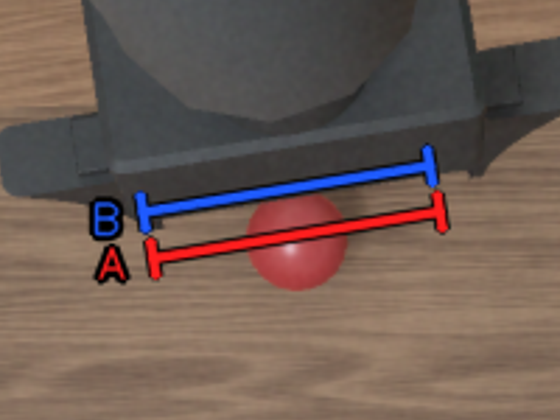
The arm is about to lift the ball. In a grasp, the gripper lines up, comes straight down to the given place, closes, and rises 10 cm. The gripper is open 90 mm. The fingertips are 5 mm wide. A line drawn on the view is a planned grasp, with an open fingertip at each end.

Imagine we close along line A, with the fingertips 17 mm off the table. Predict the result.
It's held firmly, and lifts cleanly.
